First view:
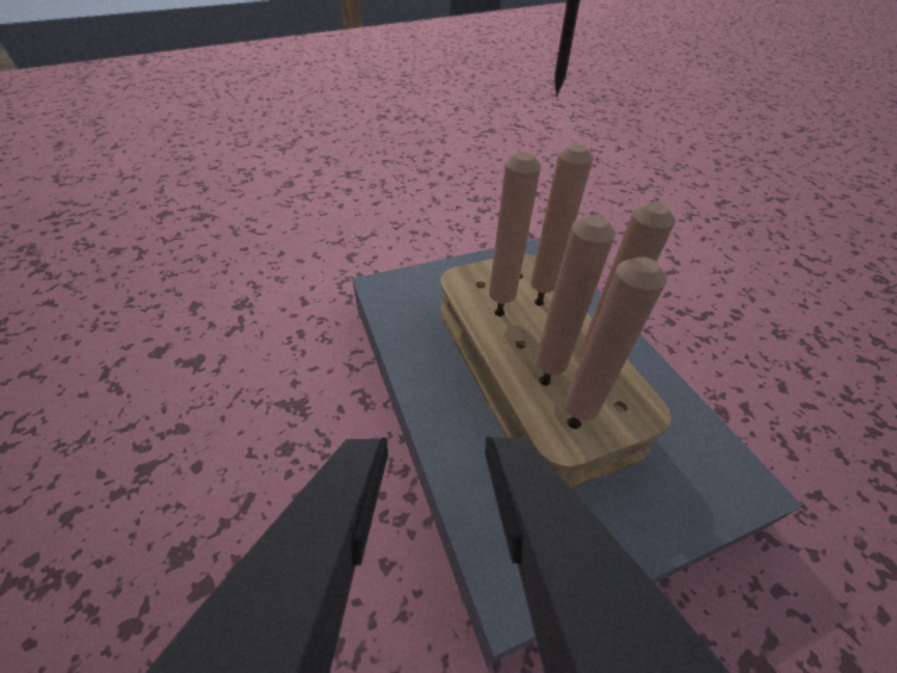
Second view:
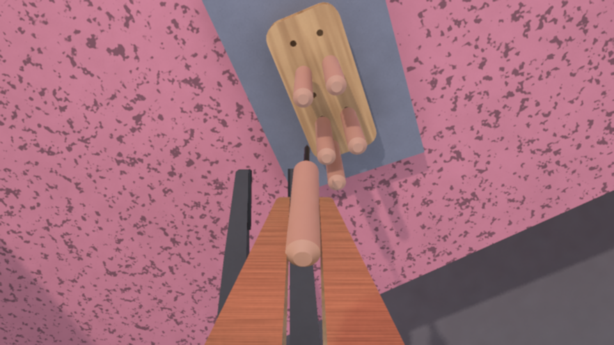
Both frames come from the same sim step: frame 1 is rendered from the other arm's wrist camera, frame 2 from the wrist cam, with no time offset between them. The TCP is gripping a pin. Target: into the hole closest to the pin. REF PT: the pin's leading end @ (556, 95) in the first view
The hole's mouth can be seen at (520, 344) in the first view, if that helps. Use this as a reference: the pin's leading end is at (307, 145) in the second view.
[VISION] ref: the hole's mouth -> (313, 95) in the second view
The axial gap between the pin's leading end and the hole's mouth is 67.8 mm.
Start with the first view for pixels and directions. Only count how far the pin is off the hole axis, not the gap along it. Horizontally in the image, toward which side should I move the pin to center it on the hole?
The right.

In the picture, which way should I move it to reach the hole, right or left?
right
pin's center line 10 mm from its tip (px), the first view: (568, 30)
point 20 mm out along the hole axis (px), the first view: (532, 293)
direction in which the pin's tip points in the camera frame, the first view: [0.00, 0.67, 0.74]
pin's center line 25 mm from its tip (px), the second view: (305, 176)
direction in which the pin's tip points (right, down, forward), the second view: [0.02, -0.48, 0.88]
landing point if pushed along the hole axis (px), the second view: (306, 94)
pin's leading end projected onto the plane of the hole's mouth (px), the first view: (508, 342)

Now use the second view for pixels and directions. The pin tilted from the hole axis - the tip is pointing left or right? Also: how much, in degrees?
1° right

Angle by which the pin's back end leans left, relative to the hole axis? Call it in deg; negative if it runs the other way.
1
